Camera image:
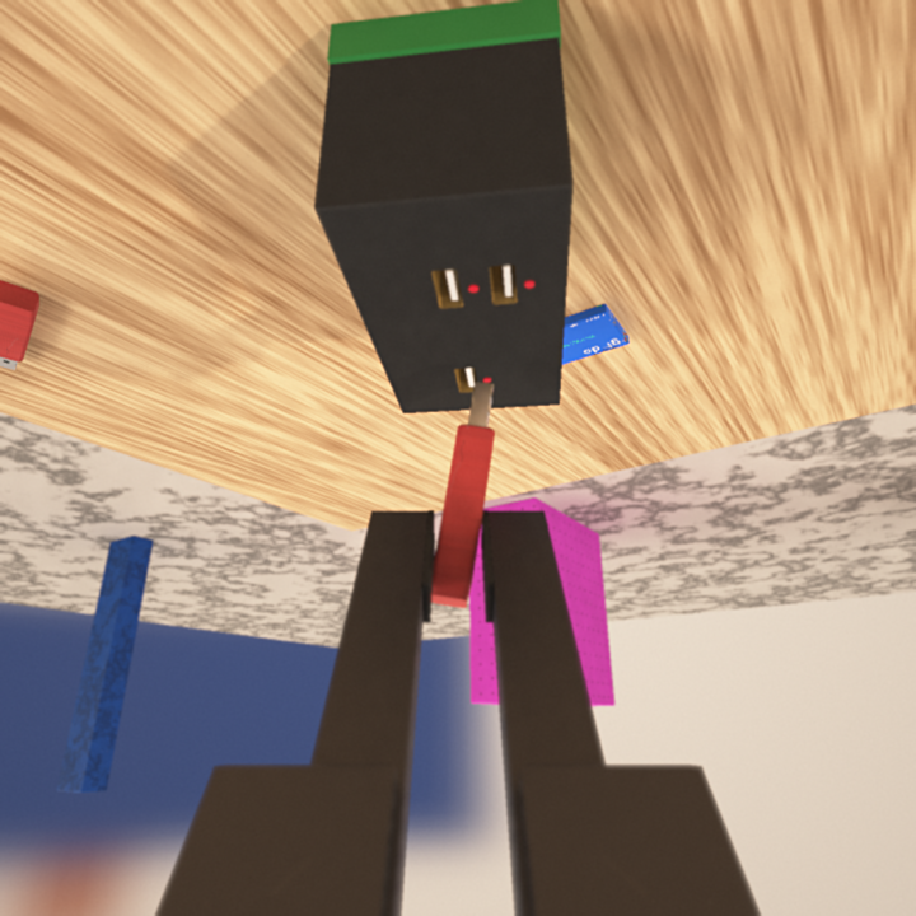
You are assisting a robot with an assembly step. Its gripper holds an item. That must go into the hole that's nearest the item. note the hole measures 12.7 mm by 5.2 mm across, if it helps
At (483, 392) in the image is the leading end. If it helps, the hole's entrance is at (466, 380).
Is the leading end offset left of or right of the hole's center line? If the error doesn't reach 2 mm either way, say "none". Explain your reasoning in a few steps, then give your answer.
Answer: Leading end at (483, 392), hole at (466, 380)
Gap along the axis ≈ 9.1 mm
Pushed straight in, it lands at (482, 360)
Its miss has a component of 16.1 px right
Scale that way ≈ 3.86 px/mm
Offset = 16.1 / 3.86 = 4.2 mm
=> right
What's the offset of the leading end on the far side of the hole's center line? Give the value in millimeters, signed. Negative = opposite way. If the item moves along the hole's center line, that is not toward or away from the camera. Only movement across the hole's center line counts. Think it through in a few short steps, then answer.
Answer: Leading end at (483, 392), hole at (466, 380)
Gap along the axis ≈ 9.1 mm
Pushed straight in, it lands at (482, 360)
Its miss has a component of 19.4 px towards the camera
Scale that way ≈ 1.99 px/mm
Offset = 19.4 / 1.99 = 9.7 mm
=> -9.7
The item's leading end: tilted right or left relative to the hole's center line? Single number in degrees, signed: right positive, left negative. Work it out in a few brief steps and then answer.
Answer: Leading end at (483, 392)
50 mm back along its center line: (449, 595)
If it were straight, that would be at (487, 596)
The difference has a component of 38.1 px left
At about 4.59 px/mm, that's 38.1 / 4.59 = 8.3 mm
Its rear end leans asin(8.3 / 50) = 10° that way, so its leading end points right
=> 10
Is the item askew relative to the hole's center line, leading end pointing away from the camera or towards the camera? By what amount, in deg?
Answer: towards, 2°
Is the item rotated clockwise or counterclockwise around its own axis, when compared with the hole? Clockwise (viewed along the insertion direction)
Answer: clockwise
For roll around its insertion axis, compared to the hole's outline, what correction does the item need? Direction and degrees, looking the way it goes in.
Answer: Counterclockwise 7°
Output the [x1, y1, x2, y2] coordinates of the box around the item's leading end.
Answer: [473, 380, 493, 404]
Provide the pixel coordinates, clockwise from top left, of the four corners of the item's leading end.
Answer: (474, 380), (493, 383), (491, 404), (473, 402)
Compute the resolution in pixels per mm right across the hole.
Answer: 3.8
